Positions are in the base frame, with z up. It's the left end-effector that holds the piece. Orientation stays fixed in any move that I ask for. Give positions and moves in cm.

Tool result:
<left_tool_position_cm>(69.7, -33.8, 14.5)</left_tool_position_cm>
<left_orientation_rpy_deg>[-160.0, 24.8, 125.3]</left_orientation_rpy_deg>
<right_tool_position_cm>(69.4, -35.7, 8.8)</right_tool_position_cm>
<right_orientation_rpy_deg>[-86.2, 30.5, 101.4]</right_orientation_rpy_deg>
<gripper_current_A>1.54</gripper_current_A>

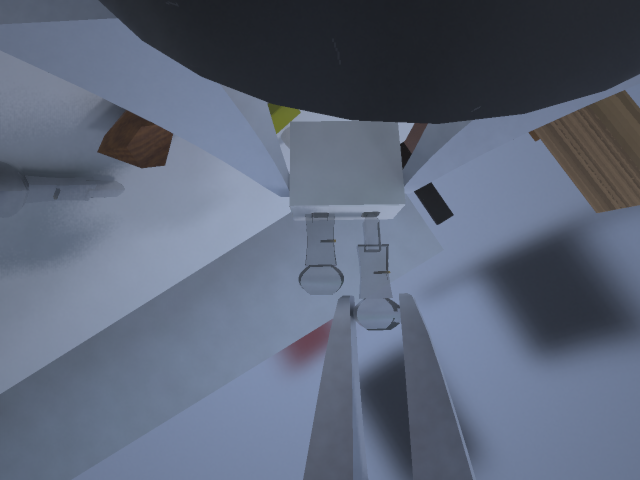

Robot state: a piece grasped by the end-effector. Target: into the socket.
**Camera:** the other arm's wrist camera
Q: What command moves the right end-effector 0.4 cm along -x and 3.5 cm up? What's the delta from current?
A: (-0.4, 0.0, 3.5)
